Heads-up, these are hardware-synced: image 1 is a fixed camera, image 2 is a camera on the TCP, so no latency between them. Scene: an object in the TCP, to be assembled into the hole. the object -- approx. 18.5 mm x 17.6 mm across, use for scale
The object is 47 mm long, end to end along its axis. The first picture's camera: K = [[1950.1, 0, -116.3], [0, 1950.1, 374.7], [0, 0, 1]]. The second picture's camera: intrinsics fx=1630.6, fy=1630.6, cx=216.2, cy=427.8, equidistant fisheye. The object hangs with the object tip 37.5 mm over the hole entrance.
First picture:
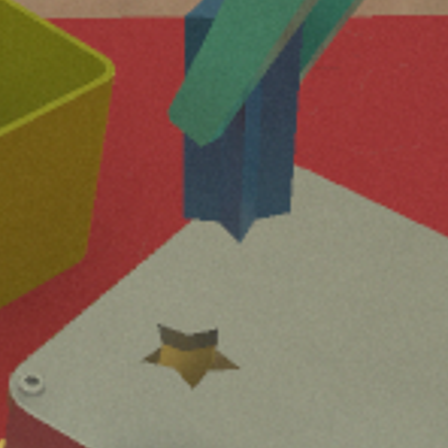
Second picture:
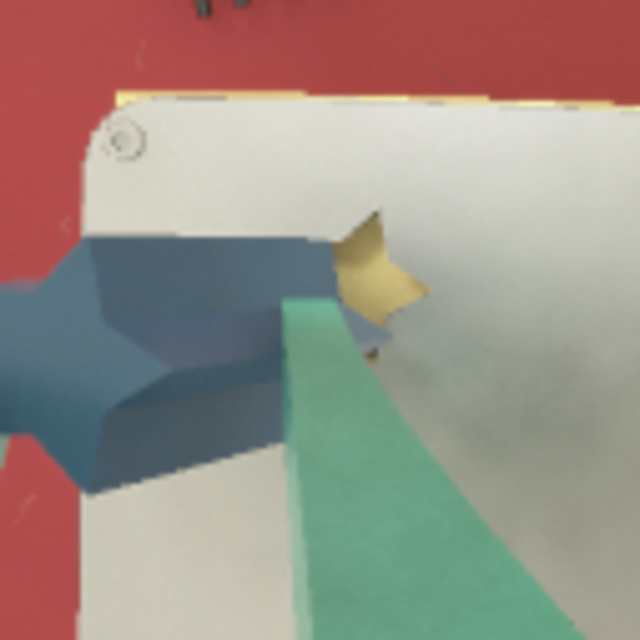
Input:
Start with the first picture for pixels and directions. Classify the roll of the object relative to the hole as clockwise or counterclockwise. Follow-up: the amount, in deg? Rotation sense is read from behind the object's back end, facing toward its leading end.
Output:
Counterclockwise, 2°
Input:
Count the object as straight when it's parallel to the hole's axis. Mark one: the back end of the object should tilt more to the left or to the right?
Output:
right
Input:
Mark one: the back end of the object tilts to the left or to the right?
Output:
left
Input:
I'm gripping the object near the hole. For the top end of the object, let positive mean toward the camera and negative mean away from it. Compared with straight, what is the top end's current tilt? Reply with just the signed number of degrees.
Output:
11
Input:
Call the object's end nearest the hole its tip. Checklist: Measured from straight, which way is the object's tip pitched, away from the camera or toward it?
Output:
The tip is pitched 11° away from the camera.
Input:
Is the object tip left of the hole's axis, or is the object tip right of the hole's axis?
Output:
Right
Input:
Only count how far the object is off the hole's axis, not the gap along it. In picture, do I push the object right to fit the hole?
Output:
No
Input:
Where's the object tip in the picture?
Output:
(235, 202)
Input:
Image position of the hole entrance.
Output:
(190, 354)
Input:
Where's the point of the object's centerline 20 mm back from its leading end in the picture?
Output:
(238, 121)
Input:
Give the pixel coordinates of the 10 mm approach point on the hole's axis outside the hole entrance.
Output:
(198, 314)
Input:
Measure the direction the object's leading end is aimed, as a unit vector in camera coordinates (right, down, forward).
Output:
[0.11, 0.61, 0.78]
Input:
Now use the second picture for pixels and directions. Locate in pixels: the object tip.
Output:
(300, 333)
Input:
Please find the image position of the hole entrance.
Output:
(350, 286)
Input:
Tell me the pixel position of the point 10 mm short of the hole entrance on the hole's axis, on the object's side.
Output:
(339, 292)
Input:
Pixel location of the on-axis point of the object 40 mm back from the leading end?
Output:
(97, 358)
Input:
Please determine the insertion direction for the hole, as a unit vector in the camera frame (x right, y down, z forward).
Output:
[0.21, -0.14, 0.97]
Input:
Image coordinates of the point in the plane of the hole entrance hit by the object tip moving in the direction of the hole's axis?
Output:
(348, 307)
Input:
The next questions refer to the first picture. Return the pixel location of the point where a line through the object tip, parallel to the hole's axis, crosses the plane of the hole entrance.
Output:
(200, 360)
